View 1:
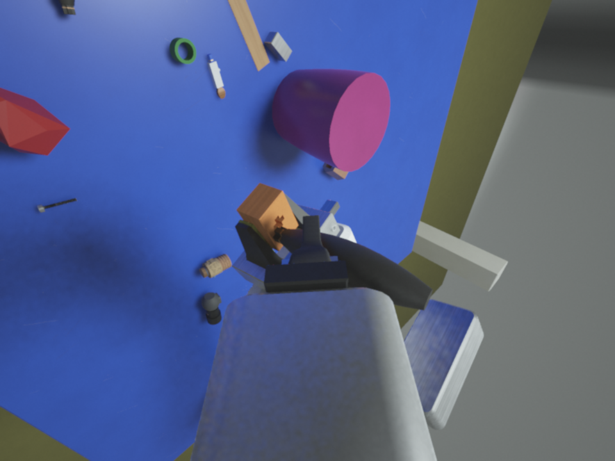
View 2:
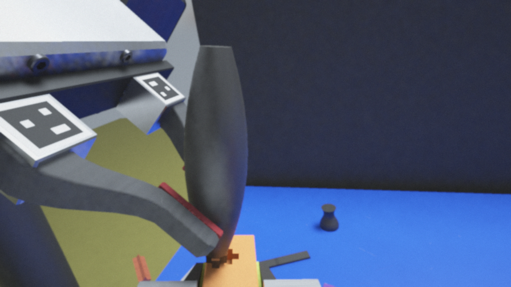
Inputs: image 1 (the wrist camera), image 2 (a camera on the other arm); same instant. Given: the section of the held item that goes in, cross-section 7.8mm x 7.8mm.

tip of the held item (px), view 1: [277, 233]
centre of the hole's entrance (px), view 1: [279, 222]
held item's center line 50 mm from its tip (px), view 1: [366, 272]
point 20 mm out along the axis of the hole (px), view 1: [310, 235]
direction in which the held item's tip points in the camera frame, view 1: [-0.80, -0.33, 0.50]
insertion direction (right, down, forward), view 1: [-0.80, -0.33, 0.50]
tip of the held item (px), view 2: [216, 260]
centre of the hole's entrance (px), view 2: [228, 256]
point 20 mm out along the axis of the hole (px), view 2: [229, 213]
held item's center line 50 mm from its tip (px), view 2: [216, 135]
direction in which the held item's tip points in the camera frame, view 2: [-0.04, 0.93, 0.37]
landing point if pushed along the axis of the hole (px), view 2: [216, 262]
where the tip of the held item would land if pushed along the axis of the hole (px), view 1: [276, 232]
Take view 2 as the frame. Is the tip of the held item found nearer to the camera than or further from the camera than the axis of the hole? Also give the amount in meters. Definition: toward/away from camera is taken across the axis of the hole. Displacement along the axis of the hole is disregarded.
nearer, 0.0030 m
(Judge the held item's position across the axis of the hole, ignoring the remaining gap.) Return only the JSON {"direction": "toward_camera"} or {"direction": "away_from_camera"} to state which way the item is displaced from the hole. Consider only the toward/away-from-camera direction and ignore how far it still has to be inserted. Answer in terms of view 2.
{"direction": "toward_camera"}
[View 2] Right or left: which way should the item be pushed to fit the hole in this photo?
It should be pushed to the right.
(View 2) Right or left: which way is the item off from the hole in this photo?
It's off to the left.
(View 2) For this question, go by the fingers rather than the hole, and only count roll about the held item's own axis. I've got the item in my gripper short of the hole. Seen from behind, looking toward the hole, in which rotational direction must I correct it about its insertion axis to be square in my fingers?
Clockwise
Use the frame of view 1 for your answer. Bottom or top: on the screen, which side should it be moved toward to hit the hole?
top
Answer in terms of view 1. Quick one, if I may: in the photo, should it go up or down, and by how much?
Up, 5.3 mm
